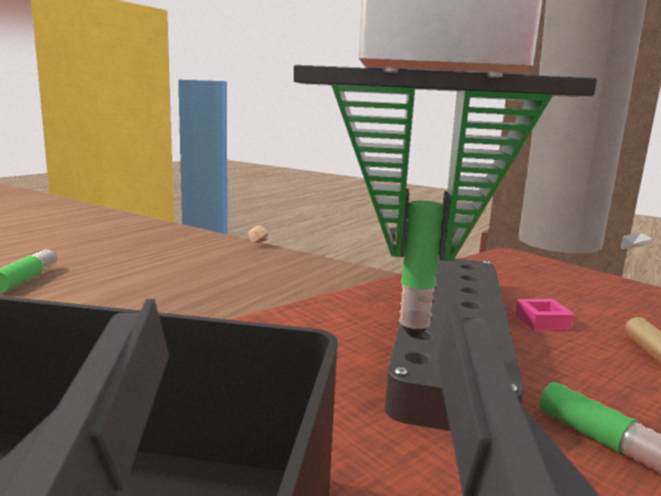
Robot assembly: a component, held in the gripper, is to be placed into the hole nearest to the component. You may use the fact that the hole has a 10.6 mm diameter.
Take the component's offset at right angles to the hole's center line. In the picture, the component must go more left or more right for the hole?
More right
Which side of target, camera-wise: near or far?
Near.
